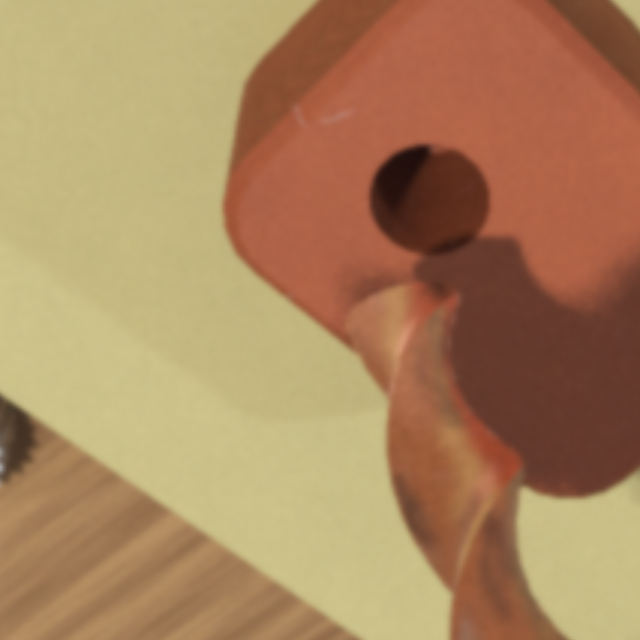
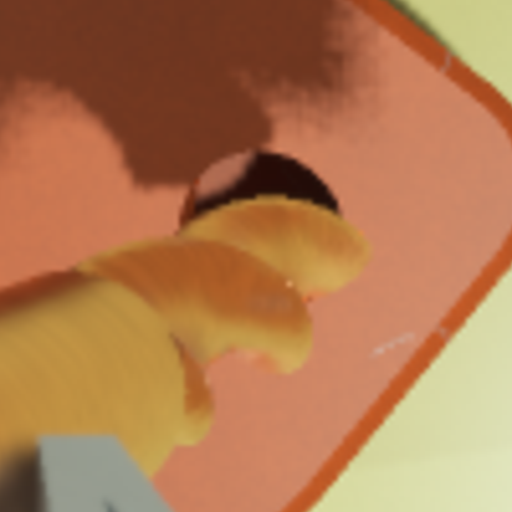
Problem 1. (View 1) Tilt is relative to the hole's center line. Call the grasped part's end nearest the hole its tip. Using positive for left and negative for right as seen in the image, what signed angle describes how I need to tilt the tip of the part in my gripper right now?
-10°
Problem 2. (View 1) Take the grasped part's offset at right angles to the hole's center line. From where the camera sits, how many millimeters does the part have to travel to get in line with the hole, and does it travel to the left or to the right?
3 mm, to the right
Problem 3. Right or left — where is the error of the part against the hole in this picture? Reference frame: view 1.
Left
